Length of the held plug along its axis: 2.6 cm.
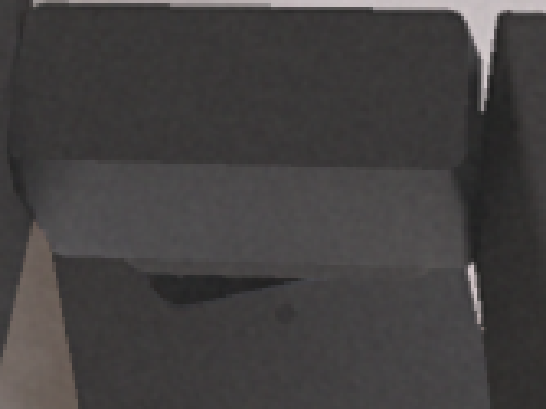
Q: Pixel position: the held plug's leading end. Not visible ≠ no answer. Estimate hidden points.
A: (279, 229)

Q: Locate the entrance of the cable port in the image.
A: (270, 244)

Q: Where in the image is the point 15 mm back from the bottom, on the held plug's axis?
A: (258, 152)

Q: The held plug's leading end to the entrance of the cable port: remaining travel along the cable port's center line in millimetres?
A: Unclear when looking along the axis: roughly 29 to 47 mm. A look from the side would help.

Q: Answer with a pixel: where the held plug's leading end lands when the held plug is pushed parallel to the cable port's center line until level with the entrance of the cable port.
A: (284, 243)

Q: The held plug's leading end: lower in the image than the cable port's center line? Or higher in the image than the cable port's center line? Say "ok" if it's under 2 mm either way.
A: ok

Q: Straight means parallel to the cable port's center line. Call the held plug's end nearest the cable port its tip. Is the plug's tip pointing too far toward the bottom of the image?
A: Yes

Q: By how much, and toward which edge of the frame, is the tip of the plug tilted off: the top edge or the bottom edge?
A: 17° toward the bottom edge

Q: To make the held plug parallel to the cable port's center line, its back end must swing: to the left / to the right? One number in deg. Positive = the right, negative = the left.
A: 5

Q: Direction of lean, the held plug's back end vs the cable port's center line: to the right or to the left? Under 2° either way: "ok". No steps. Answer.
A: left

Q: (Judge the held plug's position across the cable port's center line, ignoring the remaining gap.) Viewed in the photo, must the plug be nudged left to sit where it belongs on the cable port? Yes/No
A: Yes

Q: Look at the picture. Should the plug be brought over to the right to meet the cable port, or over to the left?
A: left

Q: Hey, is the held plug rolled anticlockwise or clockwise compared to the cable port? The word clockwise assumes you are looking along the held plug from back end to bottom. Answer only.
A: clockwise

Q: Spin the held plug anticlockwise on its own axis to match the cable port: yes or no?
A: yes

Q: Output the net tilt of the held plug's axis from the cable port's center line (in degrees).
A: 18
